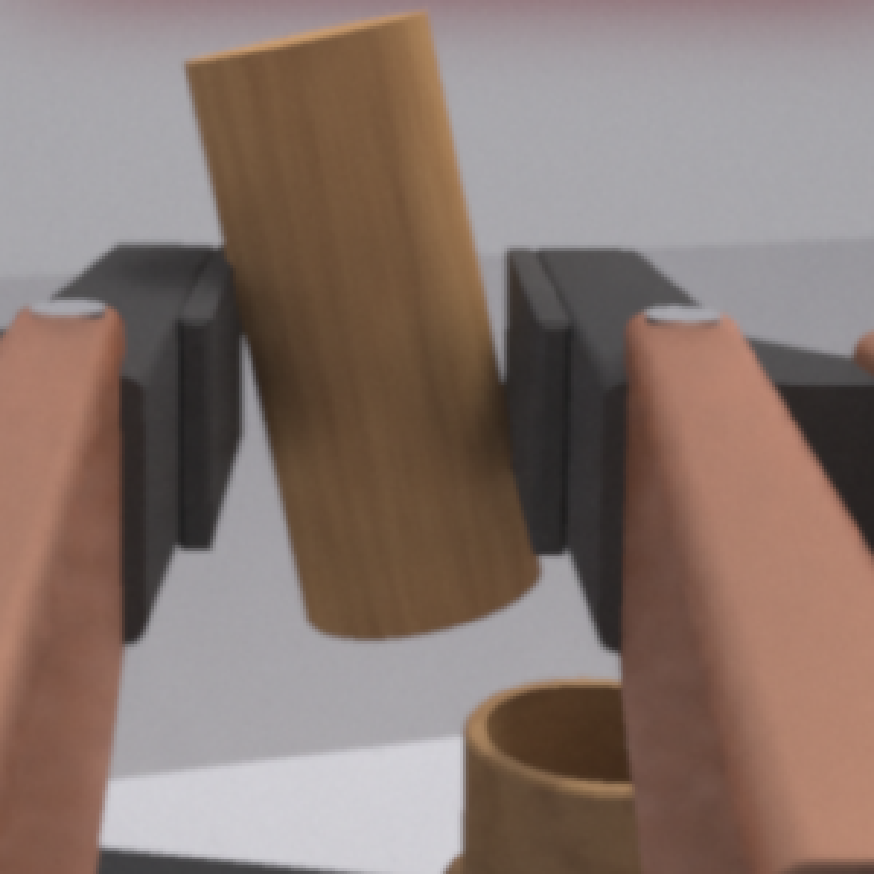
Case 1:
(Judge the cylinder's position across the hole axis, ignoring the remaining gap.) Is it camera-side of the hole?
Yes.
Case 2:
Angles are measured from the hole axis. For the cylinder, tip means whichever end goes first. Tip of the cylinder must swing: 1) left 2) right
1
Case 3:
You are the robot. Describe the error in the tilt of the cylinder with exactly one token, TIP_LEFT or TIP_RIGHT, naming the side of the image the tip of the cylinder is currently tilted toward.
TIP_RIGHT
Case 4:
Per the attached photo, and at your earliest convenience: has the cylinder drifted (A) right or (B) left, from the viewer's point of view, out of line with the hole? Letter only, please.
B
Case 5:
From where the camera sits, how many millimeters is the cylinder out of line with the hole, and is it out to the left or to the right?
15.3 mm, to the left
